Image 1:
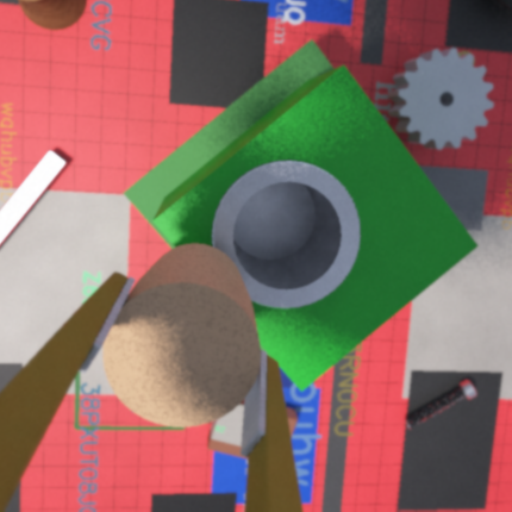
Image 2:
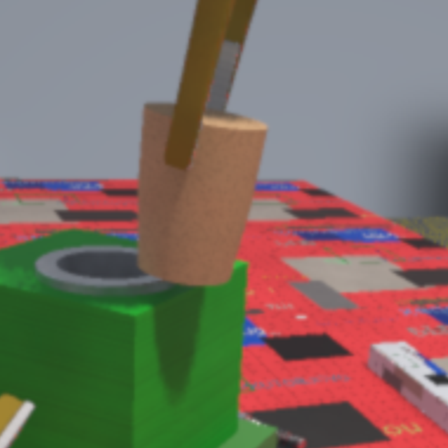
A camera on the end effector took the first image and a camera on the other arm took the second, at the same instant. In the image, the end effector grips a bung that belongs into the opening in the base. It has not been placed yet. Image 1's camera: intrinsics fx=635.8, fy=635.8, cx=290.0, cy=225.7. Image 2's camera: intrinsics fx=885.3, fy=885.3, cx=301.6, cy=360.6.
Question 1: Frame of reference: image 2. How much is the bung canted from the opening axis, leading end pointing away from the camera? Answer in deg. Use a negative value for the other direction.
1

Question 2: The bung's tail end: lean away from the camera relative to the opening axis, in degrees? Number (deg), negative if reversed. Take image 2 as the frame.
-1

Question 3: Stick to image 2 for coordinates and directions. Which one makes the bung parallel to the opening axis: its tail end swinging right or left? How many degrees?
6 degrees left

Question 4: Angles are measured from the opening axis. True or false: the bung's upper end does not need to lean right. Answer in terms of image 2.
true

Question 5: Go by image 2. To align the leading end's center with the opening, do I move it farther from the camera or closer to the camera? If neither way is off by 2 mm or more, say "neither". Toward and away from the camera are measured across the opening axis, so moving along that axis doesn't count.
farther

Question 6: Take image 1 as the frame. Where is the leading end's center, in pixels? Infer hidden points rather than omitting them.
(195, 289)

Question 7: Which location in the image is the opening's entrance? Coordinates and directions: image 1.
(287, 236)

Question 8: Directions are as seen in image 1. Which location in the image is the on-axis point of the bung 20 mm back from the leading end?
(190, 315)

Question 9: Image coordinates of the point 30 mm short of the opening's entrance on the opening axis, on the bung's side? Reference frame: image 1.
(304, 257)

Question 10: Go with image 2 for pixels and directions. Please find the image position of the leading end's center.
(184, 269)

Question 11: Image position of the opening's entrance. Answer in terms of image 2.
(109, 264)

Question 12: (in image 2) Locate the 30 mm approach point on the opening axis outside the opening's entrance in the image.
(110, 165)

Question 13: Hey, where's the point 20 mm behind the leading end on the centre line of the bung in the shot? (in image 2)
(194, 201)

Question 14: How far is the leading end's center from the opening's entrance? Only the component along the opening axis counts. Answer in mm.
5.2 mm

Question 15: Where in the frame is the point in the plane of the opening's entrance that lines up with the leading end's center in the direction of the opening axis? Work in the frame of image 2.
(183, 287)

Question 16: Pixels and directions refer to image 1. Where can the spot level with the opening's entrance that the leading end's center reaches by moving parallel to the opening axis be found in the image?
(195, 284)
